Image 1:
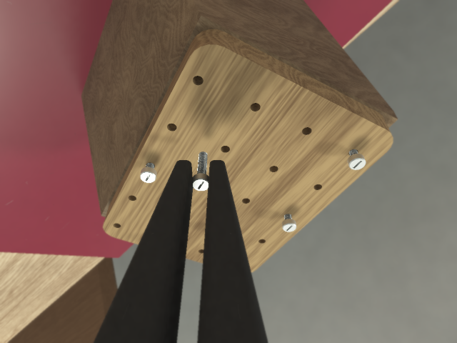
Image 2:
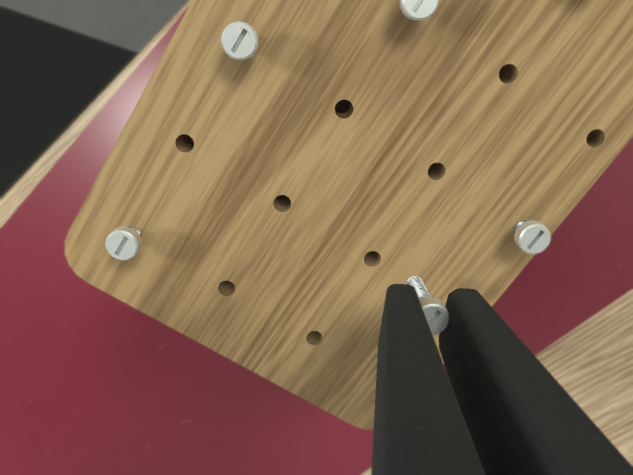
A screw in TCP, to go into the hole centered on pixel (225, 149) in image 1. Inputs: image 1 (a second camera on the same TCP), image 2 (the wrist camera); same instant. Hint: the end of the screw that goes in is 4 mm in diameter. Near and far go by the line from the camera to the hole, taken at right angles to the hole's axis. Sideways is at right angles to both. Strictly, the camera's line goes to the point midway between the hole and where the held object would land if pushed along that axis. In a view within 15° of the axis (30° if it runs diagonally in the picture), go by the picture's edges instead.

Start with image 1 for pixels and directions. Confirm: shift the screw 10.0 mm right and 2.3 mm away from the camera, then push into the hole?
Yes. It's already straight, so go ahead.
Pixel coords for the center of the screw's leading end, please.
[203, 154]
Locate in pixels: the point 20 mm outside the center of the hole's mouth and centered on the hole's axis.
[224, 179]
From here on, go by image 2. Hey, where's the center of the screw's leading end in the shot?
[414, 283]
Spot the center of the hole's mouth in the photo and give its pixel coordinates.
[372, 259]
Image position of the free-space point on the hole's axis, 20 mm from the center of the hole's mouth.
[383, 293]
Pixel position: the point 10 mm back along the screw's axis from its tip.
[423, 301]
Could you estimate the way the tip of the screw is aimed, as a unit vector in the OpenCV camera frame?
[-0.02, -0.32, 0.95]
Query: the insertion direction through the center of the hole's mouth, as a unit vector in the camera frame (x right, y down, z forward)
[-0.02, -0.32, 0.95]
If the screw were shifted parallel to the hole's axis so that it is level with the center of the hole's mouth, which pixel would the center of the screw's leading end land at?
[409, 271]
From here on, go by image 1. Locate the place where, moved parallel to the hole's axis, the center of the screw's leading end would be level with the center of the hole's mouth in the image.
[203, 144]
